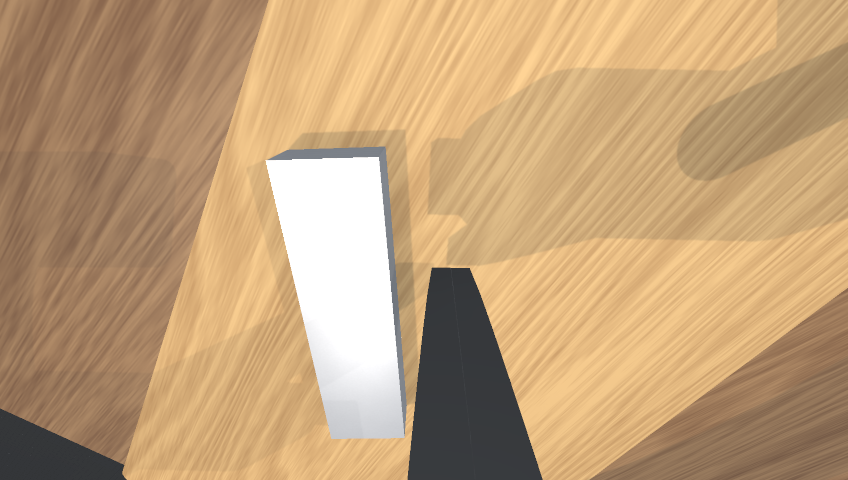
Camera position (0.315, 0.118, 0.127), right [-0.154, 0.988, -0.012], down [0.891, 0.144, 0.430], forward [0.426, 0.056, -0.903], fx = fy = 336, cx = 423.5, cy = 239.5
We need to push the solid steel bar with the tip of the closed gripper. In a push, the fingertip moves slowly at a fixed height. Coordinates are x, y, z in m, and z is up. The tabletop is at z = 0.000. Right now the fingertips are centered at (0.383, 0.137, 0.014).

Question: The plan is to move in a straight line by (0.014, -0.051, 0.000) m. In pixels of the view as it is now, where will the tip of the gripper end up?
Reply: (319, 289)

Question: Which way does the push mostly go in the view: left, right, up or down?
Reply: left

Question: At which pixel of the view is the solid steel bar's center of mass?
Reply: (354, 314)

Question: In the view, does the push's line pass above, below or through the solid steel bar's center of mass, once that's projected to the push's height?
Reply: Above it

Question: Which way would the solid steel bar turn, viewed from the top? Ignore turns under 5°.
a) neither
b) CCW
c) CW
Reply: b

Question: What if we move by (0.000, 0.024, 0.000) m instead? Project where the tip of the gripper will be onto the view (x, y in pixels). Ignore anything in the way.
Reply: (508, 286)
